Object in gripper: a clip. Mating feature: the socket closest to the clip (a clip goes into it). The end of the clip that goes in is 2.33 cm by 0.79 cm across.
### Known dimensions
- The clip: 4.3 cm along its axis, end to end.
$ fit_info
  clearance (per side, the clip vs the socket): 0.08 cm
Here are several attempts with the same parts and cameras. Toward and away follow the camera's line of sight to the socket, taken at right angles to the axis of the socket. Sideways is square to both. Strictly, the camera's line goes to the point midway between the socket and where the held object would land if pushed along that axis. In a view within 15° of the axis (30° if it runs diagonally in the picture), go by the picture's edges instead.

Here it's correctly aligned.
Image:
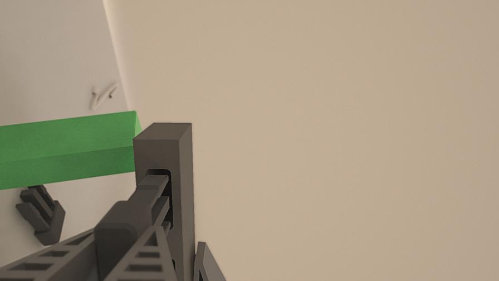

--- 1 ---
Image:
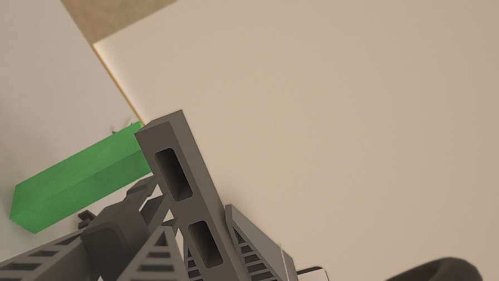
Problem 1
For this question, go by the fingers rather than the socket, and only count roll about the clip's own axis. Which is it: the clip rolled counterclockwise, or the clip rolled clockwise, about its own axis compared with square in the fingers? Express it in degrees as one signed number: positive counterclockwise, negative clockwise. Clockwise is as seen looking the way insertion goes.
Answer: 21
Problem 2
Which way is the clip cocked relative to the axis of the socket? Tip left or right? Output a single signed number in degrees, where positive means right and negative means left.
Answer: 0
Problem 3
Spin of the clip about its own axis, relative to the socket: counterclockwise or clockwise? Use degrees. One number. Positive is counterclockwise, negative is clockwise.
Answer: 0
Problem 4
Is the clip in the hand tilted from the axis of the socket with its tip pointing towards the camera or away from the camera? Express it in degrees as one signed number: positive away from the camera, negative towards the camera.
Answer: 0
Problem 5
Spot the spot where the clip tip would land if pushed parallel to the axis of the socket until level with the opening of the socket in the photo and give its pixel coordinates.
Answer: (174, 176)
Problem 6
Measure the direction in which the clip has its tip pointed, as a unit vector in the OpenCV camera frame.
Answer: [0.00, -0.26, 0.97]

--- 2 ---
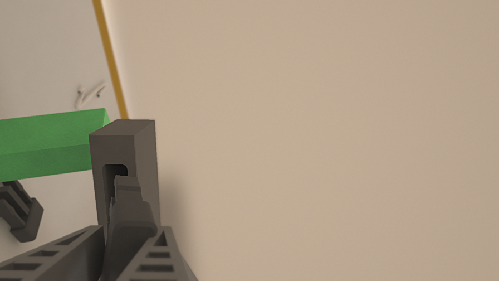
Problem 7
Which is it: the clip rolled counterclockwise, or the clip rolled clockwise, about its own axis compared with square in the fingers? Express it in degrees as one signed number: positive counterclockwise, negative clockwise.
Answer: -14
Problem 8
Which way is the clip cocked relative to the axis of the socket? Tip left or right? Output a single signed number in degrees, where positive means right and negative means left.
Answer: -16
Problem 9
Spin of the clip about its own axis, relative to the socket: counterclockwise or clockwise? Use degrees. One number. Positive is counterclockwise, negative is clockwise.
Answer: -14
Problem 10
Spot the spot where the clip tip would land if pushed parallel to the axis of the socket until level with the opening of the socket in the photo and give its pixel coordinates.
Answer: (126, 196)
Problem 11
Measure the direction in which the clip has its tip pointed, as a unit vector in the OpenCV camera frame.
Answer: [-0.37, -0.25, 0.89]

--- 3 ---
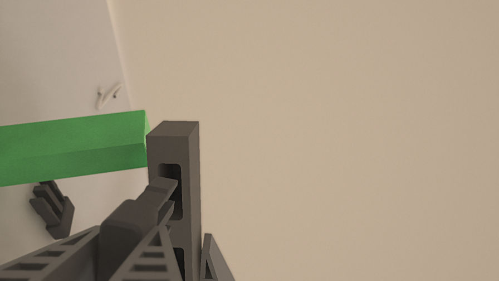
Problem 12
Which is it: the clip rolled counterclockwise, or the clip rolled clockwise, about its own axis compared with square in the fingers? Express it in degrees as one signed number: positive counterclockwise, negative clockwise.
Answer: -10
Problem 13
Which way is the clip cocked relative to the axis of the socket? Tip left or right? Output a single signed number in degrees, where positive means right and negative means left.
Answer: 4
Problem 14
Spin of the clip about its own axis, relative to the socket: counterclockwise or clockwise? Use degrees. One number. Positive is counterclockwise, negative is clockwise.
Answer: -10
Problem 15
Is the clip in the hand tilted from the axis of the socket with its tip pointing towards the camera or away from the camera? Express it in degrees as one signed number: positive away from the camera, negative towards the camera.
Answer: 0
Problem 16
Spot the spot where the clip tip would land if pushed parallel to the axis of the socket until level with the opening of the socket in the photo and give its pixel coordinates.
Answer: (170, 192)
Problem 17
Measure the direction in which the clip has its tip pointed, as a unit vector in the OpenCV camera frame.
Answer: [0.05, -0.22, 0.97]

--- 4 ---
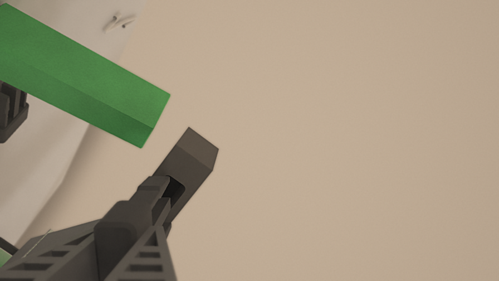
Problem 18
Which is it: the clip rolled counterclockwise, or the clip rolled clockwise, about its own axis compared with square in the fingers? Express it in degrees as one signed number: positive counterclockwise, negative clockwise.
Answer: 0
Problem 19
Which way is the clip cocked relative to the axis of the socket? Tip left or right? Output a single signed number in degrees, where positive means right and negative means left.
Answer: 1
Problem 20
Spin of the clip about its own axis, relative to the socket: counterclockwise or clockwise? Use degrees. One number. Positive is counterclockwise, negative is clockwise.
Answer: 37
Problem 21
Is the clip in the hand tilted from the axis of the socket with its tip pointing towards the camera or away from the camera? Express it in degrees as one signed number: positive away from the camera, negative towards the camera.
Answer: 0
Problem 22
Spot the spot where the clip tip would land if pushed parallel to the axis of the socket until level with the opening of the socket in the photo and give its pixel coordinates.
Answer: (161, 200)
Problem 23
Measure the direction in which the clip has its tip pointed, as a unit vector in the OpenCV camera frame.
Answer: [0.01, -0.24, 0.97]

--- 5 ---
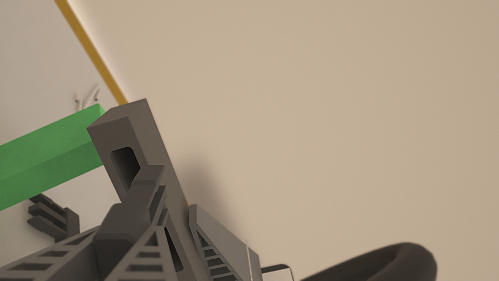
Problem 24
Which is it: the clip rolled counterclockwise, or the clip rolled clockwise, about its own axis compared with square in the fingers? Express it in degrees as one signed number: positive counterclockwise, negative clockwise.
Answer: 0
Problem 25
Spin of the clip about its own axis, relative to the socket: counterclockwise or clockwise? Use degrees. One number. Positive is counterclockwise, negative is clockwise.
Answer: -17
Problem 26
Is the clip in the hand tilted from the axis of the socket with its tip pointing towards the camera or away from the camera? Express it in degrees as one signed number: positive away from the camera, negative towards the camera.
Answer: -4
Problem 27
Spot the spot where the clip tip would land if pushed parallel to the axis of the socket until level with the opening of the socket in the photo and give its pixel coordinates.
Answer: (161, 176)
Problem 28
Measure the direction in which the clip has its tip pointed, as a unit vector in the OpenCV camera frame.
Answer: [-0.03, -0.40, 0.92]

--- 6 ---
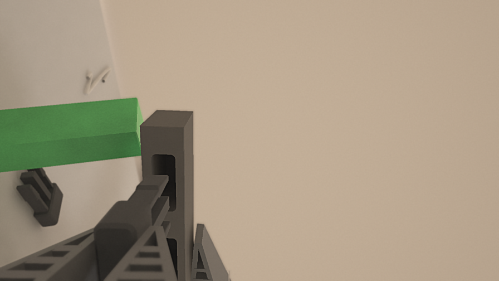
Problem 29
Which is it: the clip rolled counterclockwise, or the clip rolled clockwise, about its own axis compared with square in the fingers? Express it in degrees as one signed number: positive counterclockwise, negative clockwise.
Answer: 0
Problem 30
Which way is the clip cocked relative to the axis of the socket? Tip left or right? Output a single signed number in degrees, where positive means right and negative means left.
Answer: 2
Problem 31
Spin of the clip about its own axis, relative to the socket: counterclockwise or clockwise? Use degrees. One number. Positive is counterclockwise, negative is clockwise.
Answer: 2
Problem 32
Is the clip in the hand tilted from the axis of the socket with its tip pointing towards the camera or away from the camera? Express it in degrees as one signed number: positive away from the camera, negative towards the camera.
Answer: 1
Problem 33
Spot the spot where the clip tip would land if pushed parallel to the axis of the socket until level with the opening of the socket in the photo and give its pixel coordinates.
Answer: (164, 189)
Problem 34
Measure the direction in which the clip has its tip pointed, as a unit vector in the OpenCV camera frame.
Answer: [-0.01, -0.26, 0.97]

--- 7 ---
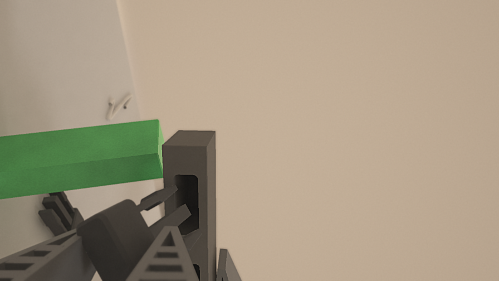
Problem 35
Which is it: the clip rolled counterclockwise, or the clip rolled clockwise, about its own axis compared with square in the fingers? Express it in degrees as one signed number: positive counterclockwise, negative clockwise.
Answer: 31
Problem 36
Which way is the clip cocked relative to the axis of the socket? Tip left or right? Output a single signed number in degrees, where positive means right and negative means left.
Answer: 13
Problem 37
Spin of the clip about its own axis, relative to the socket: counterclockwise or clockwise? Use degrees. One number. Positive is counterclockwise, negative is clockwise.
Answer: 32
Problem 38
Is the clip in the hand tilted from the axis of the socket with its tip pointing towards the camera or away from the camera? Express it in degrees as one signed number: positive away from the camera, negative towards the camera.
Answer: 0
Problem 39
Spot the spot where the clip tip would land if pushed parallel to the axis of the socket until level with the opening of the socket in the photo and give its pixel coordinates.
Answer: (182, 208)
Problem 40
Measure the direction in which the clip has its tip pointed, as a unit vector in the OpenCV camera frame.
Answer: [0.22, -0.11, 0.97]
